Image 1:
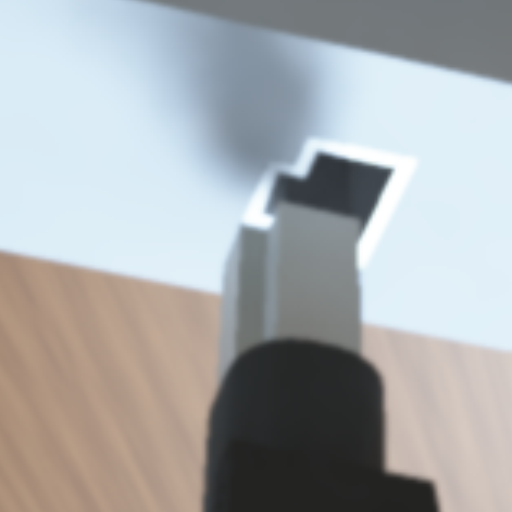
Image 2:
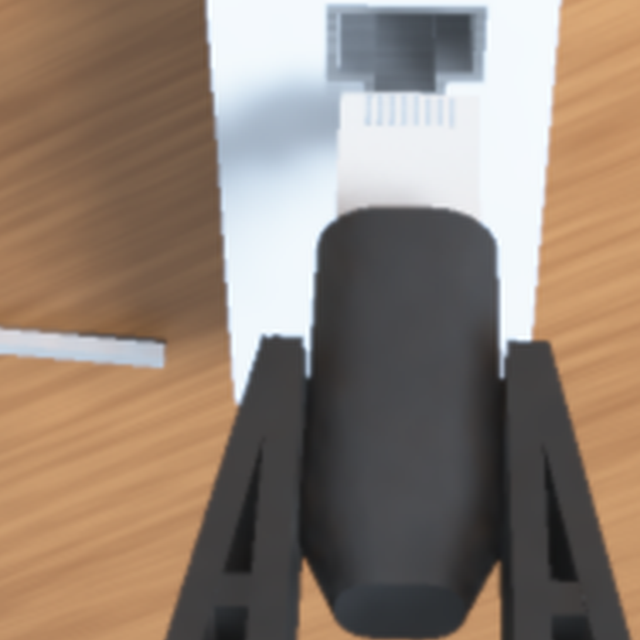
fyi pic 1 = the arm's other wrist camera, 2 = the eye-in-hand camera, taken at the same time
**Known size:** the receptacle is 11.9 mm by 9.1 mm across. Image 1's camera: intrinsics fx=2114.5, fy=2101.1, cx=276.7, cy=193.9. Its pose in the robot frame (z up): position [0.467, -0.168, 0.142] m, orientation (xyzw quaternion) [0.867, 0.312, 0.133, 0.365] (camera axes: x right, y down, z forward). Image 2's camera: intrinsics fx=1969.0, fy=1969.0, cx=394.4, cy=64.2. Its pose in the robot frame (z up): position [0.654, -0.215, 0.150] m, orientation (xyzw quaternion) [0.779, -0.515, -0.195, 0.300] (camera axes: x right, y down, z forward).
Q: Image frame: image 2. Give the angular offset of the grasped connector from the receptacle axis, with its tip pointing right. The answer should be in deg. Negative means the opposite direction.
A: +2
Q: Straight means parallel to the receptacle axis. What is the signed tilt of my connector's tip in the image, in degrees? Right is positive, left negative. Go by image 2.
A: 2°
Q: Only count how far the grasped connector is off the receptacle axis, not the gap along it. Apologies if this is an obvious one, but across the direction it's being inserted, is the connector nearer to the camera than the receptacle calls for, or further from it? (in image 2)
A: further
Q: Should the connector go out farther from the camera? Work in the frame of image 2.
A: No
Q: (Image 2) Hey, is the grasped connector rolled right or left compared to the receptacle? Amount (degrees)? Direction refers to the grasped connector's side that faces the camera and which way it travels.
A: 0°
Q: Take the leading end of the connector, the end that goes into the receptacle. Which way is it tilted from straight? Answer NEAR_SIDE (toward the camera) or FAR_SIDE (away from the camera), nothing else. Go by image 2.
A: NEAR_SIDE
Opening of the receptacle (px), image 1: (334, 206)
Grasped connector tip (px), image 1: (298, 257)
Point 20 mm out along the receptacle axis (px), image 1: (340, 396)
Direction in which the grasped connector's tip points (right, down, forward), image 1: [0.02, -0.69, 0.72]
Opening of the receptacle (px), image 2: (405, 43)
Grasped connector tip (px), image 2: (409, 119)
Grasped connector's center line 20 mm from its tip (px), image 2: (406, 301)
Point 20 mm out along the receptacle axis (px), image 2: (408, 210)
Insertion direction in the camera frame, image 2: [-0.01, -0.67, 0.74]
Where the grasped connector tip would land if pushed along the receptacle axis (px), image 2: (409, 70)
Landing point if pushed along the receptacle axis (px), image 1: (297, 201)
